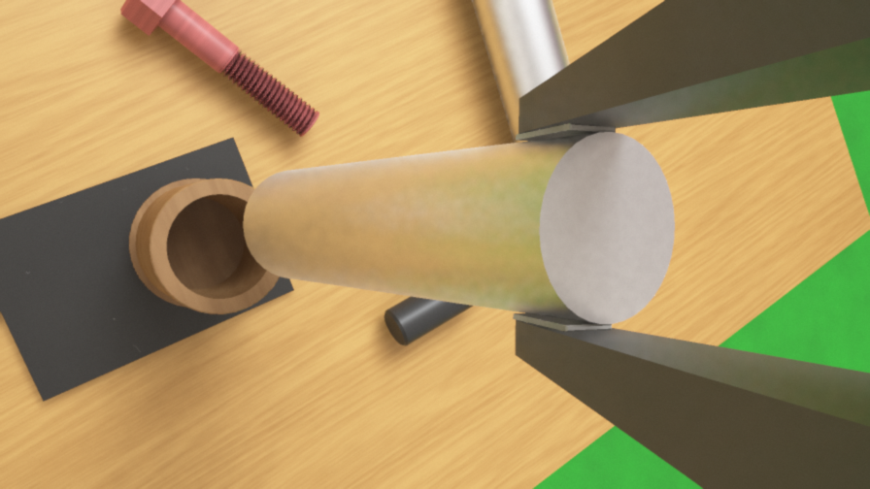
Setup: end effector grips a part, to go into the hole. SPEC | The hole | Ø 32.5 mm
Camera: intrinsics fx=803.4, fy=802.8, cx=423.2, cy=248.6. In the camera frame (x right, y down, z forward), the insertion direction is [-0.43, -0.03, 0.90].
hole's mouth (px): (221, 246)
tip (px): (295, 224)
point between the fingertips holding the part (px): (535, 227)
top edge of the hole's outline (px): (220, 194)
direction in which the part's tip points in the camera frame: [-0.56, -0.03, 0.83]

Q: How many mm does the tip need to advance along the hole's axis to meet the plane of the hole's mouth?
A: Unclear when looking along the axis: roughly 8 to 34 mm. A side view would help.
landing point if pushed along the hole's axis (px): (268, 224)

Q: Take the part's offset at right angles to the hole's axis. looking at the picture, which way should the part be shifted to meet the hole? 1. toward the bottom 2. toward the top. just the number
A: 1

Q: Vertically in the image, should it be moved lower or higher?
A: Lower

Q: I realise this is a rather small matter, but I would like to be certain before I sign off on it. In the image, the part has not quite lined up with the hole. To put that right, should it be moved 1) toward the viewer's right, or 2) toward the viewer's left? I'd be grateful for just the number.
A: 2

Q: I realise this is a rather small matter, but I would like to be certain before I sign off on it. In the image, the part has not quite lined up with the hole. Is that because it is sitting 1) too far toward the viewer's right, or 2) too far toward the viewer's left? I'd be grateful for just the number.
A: 1
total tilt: 9°
